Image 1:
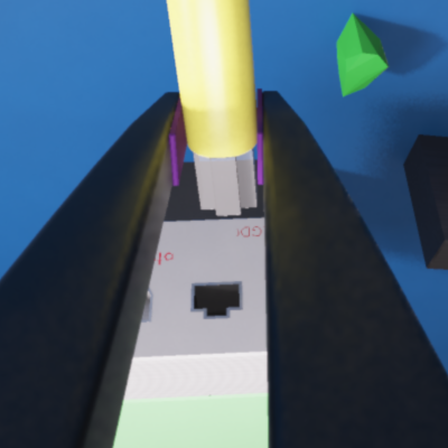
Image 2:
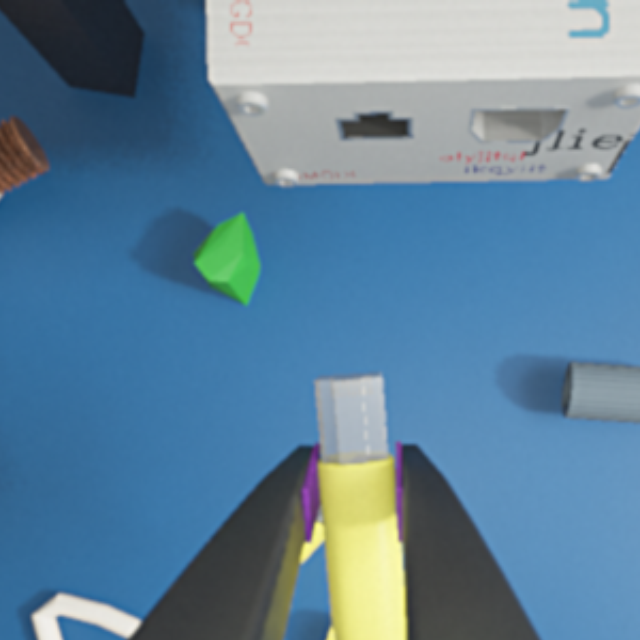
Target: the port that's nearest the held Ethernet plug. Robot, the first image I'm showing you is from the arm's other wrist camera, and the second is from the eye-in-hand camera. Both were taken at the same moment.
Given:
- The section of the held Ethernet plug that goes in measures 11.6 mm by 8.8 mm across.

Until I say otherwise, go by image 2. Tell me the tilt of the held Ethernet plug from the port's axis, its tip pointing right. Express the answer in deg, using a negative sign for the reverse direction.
-3

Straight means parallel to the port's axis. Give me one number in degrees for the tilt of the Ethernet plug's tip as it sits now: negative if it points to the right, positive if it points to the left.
+3°

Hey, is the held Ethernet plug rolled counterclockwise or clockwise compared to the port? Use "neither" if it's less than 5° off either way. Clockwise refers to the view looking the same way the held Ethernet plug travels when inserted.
neither

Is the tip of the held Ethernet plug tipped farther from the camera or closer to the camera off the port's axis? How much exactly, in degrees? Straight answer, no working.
14° closer

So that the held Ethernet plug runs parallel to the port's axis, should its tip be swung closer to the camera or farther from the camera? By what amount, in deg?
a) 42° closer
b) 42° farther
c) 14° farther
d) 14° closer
c

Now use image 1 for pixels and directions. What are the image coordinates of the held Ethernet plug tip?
(229, 199)

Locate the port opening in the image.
(216, 296)

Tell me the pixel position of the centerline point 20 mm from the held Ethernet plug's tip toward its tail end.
(221, 119)

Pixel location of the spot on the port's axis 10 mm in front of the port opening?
(214, 276)

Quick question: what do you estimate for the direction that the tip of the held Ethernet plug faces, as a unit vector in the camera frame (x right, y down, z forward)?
[0.05, 0.82, 0.57]

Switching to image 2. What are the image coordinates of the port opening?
(375, 128)

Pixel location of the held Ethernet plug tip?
(349, 375)

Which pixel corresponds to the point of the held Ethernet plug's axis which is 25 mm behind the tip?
(359, 509)

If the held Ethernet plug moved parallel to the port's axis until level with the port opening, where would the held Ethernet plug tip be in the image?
(345, 126)

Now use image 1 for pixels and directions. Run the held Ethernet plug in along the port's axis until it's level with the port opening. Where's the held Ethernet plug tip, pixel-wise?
(236, 299)

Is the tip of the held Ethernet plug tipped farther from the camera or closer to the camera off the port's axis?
Closer

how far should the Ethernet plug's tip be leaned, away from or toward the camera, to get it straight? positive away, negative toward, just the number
+15°

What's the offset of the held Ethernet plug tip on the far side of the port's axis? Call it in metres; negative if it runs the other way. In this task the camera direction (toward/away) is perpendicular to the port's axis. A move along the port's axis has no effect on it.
-0.0015

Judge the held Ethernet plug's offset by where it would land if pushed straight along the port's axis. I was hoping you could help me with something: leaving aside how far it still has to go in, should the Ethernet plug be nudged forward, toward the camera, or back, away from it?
back
